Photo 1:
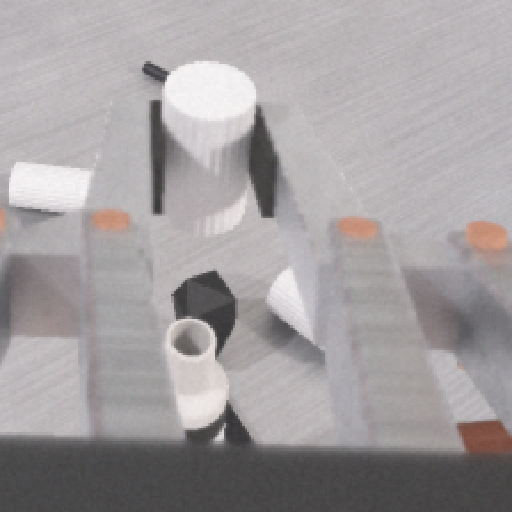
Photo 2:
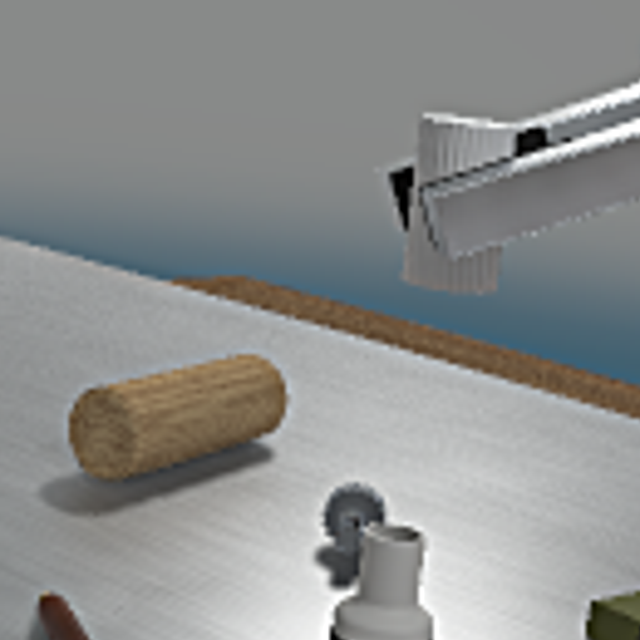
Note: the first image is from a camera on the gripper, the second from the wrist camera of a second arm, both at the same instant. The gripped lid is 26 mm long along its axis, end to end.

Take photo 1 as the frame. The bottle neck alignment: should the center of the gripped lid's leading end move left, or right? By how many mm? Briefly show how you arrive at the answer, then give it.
Leading end at (201, 203), bottle neck at (190, 338)
Gap along the axis ≈ 41.9 mm
Pushed straight on, it lands at (191, 353)
Its miss has a component of 1.9 px right
Scale that way ≈ 4.96 px/mm
Offset = 1.9 / 4.96 = 0.4 mm
Answer: 0.4 mm left
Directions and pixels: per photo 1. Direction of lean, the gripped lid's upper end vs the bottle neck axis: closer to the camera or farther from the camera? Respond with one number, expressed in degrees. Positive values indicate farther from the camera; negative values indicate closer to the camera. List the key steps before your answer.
If it were straight, the gripped lid would be seen about 45° from end-on
It's seen about 45° from end-on
Its upper end leans 45 - 45 = 0°
Answer: 0
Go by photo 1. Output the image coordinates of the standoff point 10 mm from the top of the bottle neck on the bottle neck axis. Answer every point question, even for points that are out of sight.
(192, 305)
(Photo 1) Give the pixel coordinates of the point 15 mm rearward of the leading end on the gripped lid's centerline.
(206, 140)
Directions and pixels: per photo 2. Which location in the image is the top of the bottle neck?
(395, 533)
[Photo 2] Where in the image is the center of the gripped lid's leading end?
(448, 284)
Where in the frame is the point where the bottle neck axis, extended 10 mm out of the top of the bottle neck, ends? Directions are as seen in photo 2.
(403, 474)
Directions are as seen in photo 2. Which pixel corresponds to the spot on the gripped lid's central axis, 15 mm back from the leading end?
(460, 191)
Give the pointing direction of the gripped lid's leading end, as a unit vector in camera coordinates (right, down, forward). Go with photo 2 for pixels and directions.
[-0.10, 0.95, 0.28]
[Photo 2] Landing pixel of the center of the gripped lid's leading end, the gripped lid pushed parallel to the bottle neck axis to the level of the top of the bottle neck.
(415, 533)
